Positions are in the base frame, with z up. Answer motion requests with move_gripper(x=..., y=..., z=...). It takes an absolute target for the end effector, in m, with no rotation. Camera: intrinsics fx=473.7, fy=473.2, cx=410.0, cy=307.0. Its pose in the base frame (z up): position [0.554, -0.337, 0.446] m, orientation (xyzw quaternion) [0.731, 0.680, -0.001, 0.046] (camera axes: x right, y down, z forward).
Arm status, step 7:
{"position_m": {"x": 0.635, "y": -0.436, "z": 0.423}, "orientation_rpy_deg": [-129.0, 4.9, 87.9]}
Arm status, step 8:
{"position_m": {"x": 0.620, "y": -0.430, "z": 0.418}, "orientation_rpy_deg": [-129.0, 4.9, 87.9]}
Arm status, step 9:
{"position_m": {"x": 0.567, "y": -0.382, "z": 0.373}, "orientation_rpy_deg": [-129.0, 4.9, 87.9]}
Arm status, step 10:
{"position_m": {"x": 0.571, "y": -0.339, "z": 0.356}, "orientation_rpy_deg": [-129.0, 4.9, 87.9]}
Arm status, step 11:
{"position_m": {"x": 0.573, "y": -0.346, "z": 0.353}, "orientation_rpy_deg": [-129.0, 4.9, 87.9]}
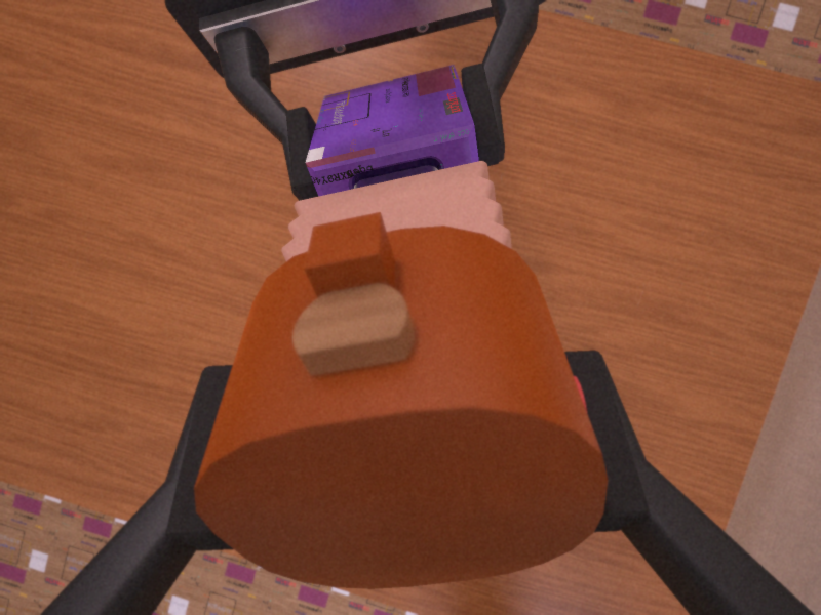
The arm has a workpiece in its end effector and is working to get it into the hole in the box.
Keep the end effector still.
move_gripper(x=0.573, y=-0.346, z=0.353)

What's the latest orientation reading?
[-129.0, 4.9, 87.9]

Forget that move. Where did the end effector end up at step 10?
{"x": 0.571, "y": -0.339, "z": 0.356}
